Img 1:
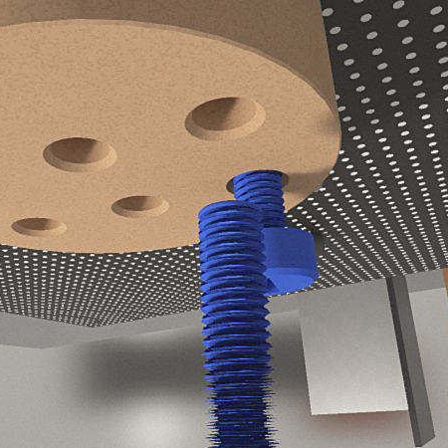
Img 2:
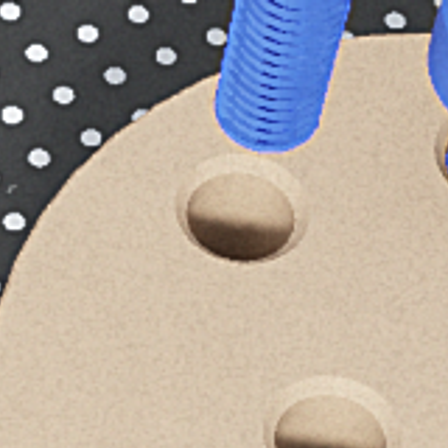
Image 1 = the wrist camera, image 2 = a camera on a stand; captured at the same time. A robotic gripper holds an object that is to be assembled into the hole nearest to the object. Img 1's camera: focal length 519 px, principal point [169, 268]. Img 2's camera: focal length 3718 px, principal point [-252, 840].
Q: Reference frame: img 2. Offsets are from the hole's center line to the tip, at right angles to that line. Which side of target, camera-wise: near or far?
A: Near.
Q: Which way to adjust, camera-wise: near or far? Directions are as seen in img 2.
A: Far.
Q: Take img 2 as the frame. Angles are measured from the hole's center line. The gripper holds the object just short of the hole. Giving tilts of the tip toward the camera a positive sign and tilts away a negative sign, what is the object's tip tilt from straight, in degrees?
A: -2°
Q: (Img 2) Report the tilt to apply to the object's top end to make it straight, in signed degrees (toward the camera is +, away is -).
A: -2°
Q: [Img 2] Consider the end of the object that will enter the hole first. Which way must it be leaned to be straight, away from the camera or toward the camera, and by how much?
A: Toward the camera, 2°
